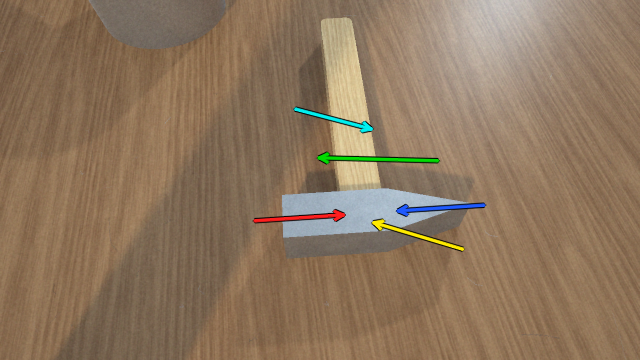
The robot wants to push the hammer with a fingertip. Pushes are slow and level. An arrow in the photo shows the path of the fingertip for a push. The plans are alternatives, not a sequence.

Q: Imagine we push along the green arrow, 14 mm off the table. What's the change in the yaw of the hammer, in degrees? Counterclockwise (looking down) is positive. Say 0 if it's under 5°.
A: 42

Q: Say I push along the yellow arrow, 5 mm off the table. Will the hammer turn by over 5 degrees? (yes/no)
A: yes
